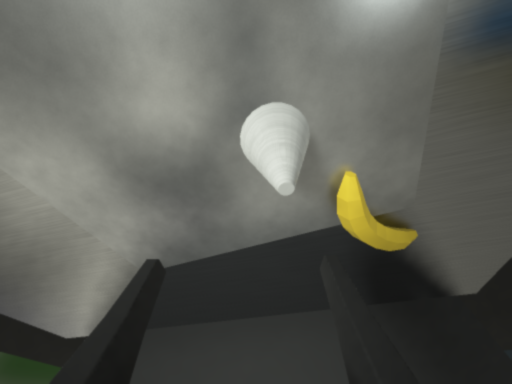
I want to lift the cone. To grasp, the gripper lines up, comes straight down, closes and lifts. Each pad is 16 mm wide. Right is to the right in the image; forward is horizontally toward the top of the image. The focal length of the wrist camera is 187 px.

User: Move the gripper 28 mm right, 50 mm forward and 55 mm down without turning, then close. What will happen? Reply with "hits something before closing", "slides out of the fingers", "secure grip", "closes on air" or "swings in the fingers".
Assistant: closes on air

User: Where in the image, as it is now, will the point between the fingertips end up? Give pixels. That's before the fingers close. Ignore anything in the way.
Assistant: (284, 145)

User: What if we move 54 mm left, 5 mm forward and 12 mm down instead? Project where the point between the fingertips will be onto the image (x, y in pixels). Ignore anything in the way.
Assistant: (155, 242)

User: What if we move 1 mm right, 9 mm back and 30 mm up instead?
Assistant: (242, 329)
